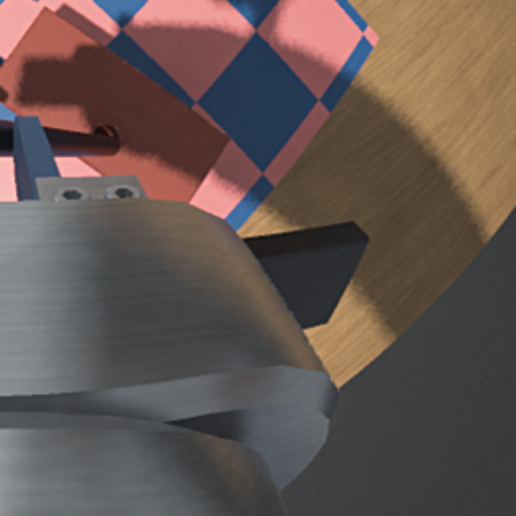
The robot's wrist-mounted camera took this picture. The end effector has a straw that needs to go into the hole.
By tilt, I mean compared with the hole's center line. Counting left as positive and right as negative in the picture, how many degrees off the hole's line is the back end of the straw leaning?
21°
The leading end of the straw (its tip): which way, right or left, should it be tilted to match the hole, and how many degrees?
Left, 21°
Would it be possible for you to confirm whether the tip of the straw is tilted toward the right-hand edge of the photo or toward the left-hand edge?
It is tilted toward the right-hand edge.
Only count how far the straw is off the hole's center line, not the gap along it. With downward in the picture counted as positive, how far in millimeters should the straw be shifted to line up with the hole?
-3.6 mm
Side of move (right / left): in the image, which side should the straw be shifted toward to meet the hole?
Left
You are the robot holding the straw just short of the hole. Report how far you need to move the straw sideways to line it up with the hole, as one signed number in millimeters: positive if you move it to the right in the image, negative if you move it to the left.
-1.7 mm
